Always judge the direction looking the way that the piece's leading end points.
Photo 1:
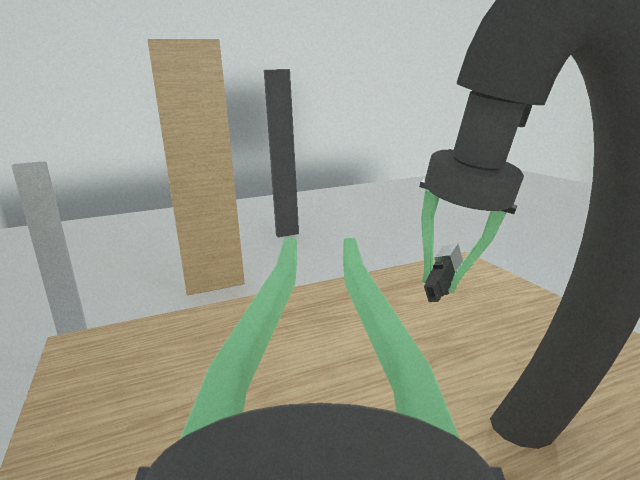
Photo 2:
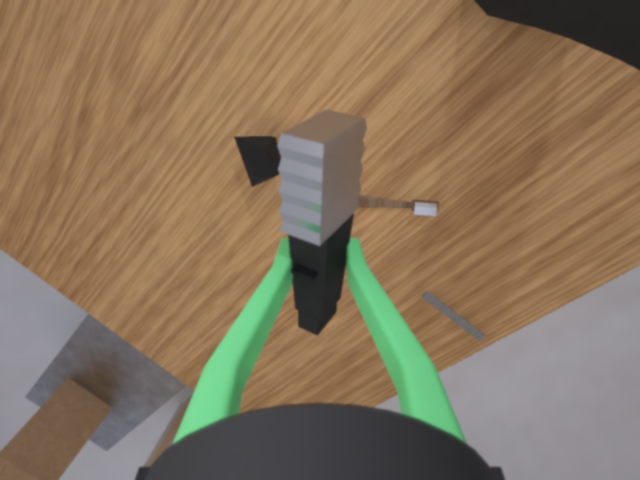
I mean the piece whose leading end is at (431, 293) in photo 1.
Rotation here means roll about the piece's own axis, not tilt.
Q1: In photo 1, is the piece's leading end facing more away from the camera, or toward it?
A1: toward
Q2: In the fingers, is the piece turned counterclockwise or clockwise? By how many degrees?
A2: clockwise, 30.3°
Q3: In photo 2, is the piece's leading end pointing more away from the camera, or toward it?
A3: away
